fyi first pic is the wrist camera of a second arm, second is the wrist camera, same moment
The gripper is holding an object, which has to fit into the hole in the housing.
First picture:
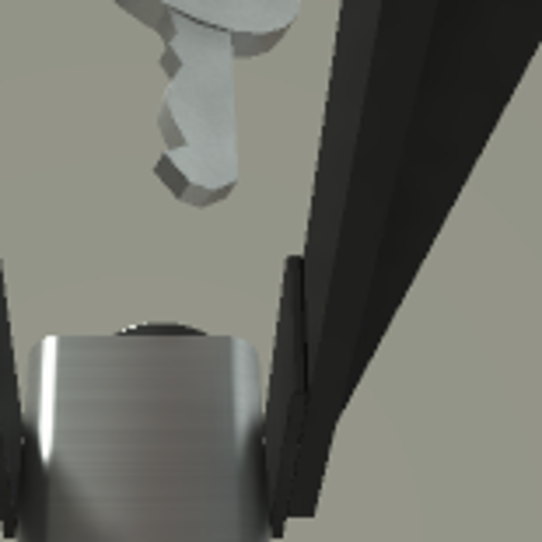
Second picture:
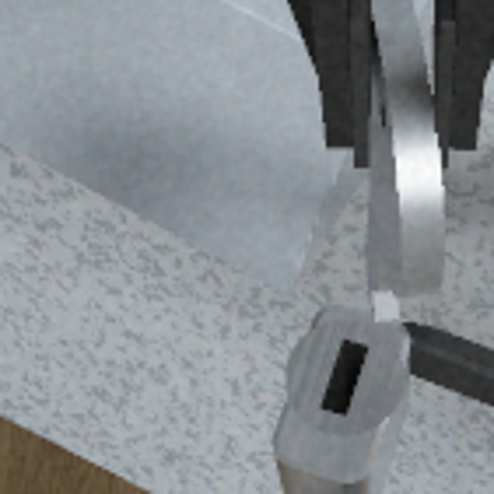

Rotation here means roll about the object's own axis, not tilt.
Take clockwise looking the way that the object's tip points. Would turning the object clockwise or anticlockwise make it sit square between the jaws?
clockwise
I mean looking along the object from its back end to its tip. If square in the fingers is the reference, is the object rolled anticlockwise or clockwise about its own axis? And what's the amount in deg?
9 deg anticlockwise
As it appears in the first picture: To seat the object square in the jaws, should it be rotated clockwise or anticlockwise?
anticlockwise
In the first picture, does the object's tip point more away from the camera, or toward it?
toward
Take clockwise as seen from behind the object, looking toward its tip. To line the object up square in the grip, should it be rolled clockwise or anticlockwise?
clockwise
